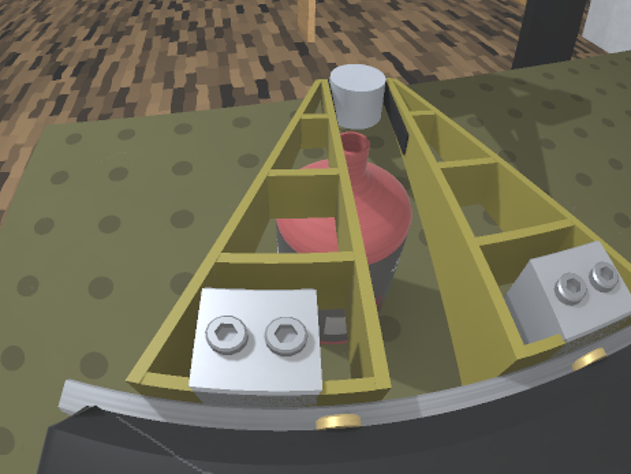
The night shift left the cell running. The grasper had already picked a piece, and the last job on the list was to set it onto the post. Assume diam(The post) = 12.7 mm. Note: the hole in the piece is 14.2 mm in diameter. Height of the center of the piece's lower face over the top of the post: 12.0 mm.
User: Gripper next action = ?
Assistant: It's lined up and straight, so push it straight on.
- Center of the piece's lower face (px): x=354, y=114
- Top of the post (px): x=351, y=142
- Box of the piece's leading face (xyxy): [328, 99, 380, 129]
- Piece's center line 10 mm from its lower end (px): x=357, y=88
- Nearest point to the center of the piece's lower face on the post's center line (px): x=354, y=114
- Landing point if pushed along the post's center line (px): x=351, y=142
